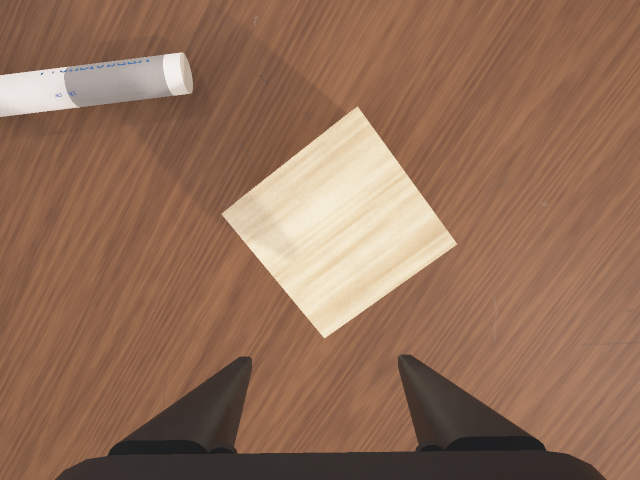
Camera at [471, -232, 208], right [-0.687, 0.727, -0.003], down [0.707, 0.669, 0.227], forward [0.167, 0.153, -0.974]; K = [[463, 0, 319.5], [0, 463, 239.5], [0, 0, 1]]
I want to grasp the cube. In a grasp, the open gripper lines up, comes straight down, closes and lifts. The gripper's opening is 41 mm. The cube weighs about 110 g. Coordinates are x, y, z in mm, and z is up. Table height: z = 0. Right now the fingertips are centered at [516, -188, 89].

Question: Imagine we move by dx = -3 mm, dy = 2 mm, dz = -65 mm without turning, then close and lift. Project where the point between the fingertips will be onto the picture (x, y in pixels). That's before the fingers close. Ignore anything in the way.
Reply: [331, 284]

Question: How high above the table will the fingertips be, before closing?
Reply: 24 mm

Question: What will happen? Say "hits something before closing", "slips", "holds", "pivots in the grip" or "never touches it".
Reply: slips

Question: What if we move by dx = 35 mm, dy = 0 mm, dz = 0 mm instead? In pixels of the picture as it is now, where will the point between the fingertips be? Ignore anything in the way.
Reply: [243, 441]

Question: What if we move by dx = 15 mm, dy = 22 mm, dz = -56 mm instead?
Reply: [337, 354]
